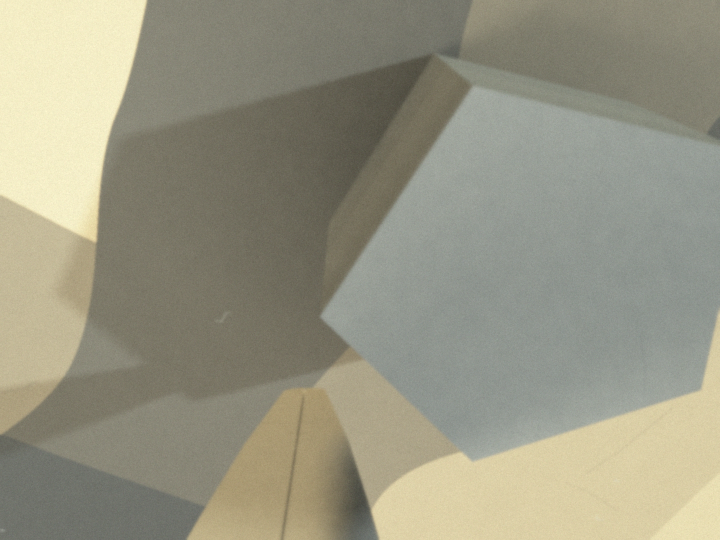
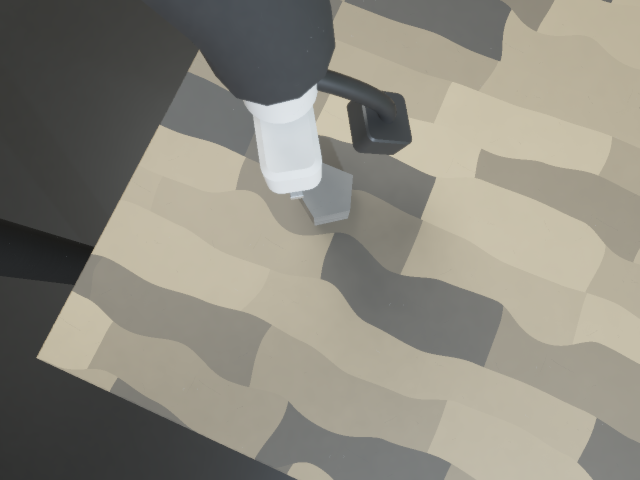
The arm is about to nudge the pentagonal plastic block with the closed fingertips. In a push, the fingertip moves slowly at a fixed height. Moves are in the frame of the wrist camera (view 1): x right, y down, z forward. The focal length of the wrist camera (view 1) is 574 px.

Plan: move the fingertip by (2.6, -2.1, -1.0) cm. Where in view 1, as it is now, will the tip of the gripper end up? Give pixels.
(465, 283)

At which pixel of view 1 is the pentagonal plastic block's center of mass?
(510, 246)

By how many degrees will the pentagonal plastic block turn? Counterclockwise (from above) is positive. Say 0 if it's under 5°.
0

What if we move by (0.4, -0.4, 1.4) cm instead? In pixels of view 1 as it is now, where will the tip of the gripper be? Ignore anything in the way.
(331, 365)
